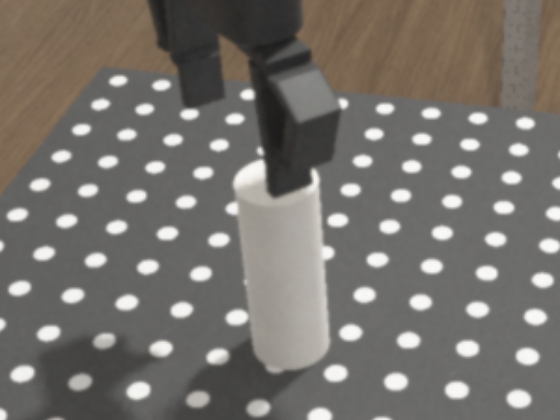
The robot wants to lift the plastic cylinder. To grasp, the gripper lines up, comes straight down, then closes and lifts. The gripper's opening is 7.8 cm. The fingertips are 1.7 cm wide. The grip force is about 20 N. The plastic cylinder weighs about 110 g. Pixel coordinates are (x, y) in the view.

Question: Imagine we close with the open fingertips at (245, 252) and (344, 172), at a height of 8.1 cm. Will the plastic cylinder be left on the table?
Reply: No
